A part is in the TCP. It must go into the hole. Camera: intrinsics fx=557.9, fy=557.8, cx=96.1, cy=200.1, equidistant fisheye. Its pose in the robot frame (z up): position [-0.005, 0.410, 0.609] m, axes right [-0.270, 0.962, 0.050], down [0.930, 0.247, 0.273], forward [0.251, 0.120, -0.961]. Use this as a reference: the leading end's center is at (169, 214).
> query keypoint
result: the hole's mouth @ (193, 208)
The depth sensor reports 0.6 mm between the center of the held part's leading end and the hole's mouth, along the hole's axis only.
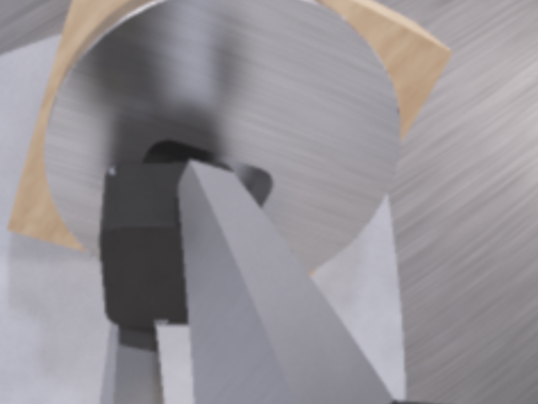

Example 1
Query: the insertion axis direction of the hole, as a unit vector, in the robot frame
[-0.36, 0.01, -0.93]

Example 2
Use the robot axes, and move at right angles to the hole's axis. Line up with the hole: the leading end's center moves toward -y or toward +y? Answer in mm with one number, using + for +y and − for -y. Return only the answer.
5

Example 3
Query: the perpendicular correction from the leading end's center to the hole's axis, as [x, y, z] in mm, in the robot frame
[-3.2, 5.4, 1.3]

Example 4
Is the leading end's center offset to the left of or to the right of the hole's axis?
left

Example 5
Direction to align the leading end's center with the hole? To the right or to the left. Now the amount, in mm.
right, 6 mm

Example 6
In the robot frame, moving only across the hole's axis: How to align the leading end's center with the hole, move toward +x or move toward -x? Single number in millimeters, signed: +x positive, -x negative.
-3

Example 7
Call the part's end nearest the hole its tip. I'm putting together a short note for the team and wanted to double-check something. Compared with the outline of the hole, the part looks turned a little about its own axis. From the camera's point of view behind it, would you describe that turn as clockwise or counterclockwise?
Counterclockwise

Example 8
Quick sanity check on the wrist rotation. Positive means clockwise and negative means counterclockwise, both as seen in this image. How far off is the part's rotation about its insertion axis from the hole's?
-21°

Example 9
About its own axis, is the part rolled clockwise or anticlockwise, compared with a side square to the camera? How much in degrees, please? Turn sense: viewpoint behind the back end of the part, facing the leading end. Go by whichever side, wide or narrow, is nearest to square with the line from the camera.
clockwise, 4°

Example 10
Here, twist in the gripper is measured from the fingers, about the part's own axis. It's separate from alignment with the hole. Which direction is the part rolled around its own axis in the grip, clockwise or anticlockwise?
anticlockwise

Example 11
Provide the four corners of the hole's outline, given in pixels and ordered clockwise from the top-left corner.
(154, 133), (280, 175), (224, 270), (109, 239)

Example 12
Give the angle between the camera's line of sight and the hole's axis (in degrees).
37°

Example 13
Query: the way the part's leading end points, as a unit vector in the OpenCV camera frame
[0.06, -0.58, 0.81]

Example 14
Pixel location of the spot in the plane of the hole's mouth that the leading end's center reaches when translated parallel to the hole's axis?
(169, 213)

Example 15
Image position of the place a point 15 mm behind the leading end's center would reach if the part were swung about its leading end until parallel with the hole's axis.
(172, 252)
